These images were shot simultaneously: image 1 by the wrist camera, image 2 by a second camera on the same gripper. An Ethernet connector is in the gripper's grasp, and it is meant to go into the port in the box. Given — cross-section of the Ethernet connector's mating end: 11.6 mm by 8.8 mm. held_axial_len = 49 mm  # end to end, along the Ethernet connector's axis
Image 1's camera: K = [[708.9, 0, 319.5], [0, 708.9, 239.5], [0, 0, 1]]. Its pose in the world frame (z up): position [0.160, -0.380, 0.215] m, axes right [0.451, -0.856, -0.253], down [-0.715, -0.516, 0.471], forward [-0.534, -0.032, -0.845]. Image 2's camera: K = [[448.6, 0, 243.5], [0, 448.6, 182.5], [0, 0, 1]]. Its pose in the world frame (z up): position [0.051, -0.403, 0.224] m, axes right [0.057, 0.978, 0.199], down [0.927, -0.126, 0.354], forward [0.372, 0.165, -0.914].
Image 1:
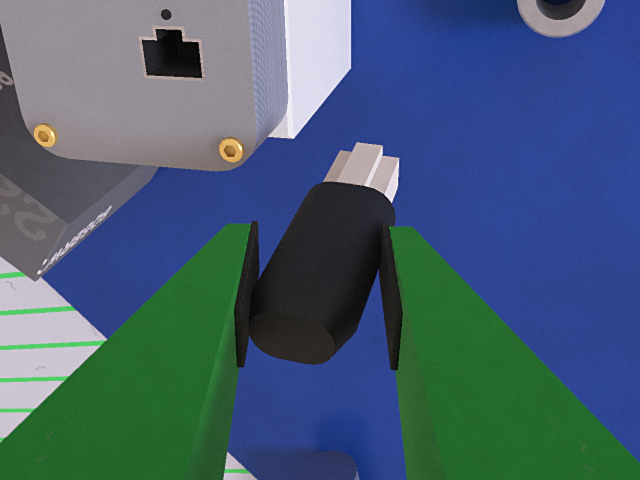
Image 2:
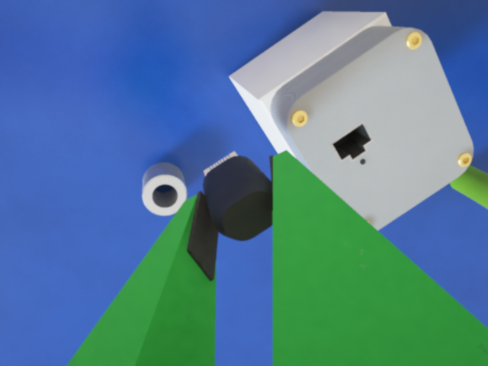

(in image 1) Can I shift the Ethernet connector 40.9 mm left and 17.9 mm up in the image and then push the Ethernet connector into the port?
Not yet. Tilt the Ethernet connector's back end 7 degrees up in the image, pivoting on its tip. Roll it 2 degrees counterclockwise, as seen from its back end. Then make that move, and slide it straight in.
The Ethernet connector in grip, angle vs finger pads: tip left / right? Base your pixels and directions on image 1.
Right
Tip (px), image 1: (369, 168)
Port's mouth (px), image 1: (172, 58)
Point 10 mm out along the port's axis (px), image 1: (149, 72)
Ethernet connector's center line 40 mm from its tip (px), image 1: (308, 299)
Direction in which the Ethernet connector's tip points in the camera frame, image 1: [0.28, -0.57, 0.77]
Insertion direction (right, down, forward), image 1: [0.25, -0.47, 0.84]
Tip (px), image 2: (224, 169)
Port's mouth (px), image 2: (351, 142)
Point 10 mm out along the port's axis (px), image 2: (365, 150)
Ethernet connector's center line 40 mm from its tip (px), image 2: (244, 204)
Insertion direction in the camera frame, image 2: [-0.20, -0.35, 0.91]
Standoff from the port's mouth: 2.6 mm
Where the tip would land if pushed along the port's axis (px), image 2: (223, 166)
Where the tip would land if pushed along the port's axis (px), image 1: (371, 163)
